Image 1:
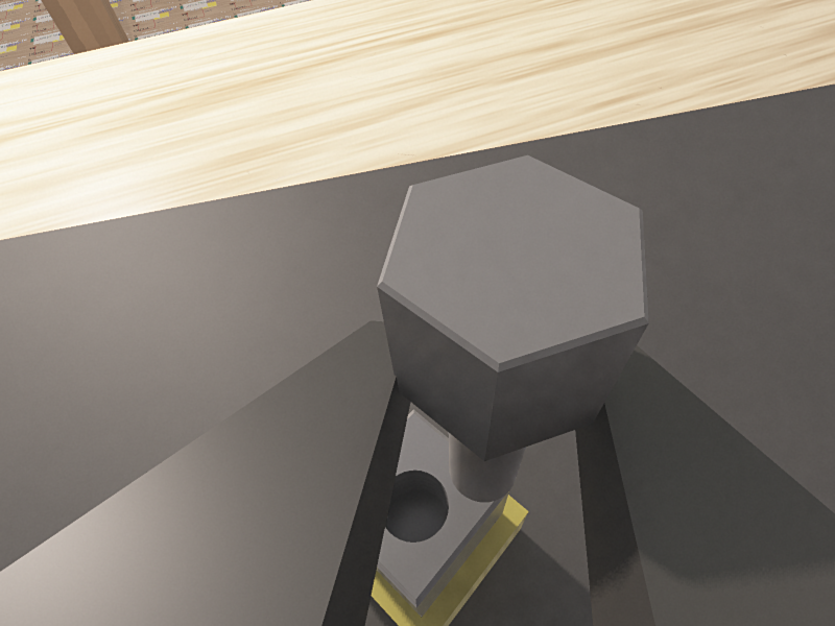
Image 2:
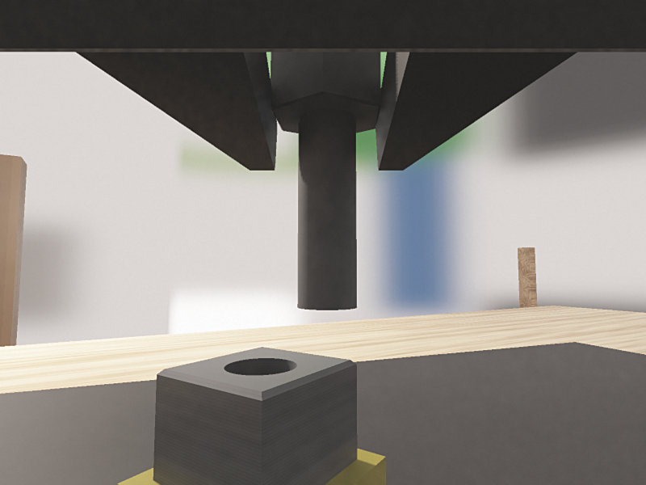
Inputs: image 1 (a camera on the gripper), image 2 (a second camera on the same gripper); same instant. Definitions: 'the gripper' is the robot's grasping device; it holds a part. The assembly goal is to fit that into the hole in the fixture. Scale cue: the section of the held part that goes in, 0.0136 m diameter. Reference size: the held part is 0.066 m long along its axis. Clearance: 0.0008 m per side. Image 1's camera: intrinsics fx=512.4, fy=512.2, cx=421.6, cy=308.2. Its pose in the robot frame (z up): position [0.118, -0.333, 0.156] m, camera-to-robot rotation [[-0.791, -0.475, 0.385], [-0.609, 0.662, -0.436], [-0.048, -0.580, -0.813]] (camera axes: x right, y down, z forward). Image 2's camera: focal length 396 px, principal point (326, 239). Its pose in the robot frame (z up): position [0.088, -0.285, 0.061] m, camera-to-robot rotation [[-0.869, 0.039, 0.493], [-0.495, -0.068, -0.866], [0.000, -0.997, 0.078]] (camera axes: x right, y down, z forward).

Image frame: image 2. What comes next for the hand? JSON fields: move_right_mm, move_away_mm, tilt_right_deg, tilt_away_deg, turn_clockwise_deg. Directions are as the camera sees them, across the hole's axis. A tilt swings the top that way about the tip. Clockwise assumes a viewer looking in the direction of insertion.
{"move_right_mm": -14.3, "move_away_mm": -4.9, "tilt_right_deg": 0, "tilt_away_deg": 0, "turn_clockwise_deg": 0}
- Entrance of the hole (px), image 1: (413, 504)
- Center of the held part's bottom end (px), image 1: (482, 467)
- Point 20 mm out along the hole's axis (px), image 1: (407, 476)
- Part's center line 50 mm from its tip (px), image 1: (502, 334)
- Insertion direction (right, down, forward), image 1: [0.05, 0.58, 0.81]
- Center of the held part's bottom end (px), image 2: (327, 307)
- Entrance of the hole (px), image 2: (261, 366)
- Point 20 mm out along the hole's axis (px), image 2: (262, 270)
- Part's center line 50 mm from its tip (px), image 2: (327, 94)
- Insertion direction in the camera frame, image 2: [0.00, 1.00, -0.08]
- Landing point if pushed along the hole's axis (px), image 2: (327, 359)
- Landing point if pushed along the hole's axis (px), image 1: (480, 485)
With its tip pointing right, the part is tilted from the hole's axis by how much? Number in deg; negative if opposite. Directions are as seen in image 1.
0
